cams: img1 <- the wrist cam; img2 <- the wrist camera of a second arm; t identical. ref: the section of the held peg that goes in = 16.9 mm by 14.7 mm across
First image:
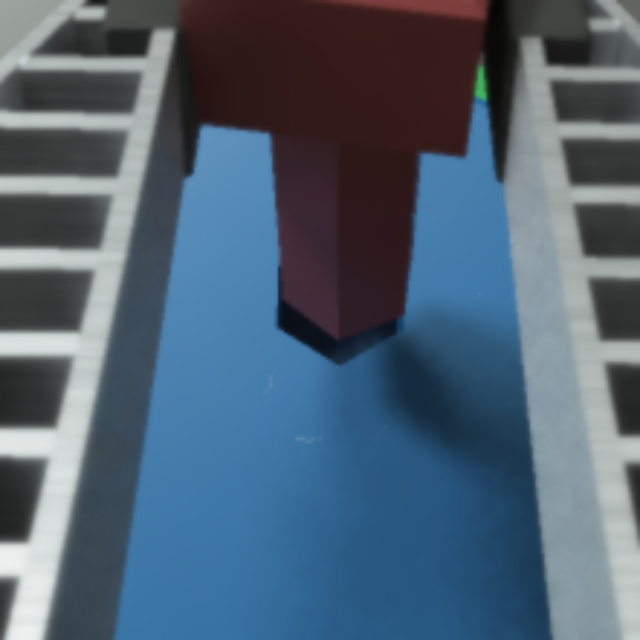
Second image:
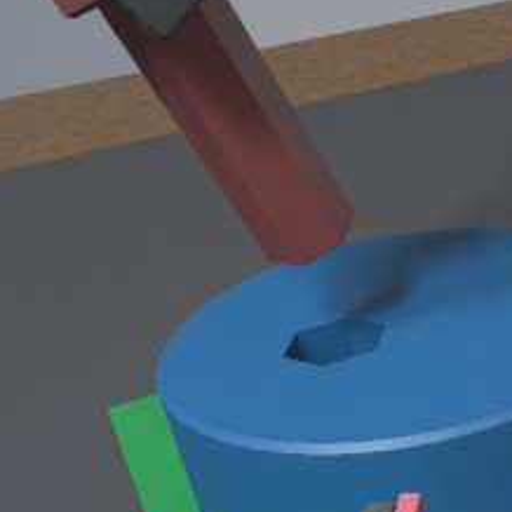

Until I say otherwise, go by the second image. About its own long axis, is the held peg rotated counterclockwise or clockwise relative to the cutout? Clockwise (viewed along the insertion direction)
clockwise
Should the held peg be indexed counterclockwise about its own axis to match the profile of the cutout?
yes
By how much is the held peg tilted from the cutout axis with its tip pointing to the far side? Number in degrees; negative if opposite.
5
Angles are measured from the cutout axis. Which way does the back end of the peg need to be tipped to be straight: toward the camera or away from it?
The back end needs to be tipped away from the camera.
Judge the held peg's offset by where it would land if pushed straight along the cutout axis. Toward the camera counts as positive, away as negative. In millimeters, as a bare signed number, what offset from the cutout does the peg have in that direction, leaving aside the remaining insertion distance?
-1.1
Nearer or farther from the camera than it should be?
farther
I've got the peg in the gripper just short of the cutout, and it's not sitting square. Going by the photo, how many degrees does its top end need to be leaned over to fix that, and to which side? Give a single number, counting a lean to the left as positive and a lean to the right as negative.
-18°
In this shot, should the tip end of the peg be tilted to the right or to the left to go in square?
It should be tilted to the left.
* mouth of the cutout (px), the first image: (341,291)
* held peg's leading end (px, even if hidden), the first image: (348,277)
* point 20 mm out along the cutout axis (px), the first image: (341,269)
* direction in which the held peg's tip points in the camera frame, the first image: [-0.03, 0.59, 0.80]
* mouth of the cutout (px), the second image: (335,340)
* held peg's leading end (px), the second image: (314,239)
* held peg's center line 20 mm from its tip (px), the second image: (251,140)
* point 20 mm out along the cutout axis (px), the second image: (310,237)
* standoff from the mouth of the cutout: 19.2 mm
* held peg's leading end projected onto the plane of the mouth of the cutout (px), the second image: (337,337)
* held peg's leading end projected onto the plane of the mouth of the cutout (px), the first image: (347,297)
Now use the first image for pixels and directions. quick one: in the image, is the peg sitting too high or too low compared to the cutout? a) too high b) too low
b
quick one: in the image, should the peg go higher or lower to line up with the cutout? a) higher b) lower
a
